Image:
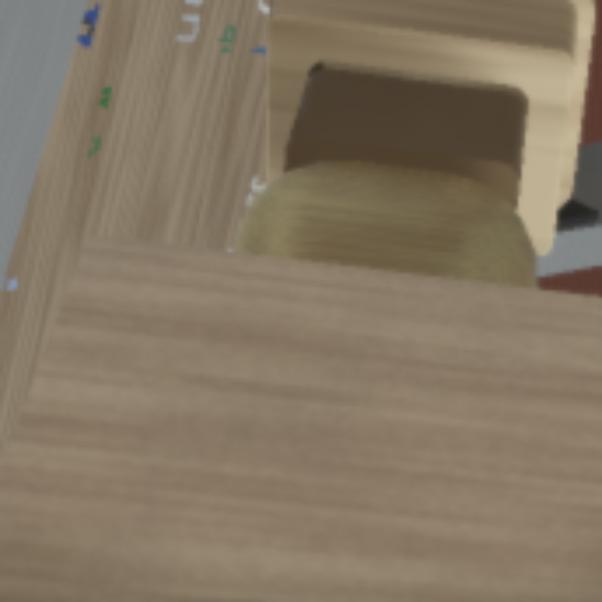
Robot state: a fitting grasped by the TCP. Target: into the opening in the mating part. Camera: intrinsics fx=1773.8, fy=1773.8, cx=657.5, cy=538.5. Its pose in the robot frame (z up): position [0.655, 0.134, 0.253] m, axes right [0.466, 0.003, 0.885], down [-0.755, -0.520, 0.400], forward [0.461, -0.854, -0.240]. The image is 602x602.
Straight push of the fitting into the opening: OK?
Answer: Yes. It's lined up and straight, so guide it straight in.

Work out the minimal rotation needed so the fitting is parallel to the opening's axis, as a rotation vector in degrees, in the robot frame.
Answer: [0, 0, 0]

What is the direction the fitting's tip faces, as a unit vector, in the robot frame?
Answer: [0.84, -0.32, -0.44]

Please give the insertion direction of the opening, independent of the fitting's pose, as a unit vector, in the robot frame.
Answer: [0.84, -0.32, -0.44]

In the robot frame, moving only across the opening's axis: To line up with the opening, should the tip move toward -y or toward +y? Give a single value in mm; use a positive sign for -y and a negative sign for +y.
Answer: 0.0
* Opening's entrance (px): (415, 142)
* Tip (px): (415, 145)
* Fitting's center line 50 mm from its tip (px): (341, 490)
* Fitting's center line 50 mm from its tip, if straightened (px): (341, 488)
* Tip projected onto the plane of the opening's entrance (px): (415, 142)
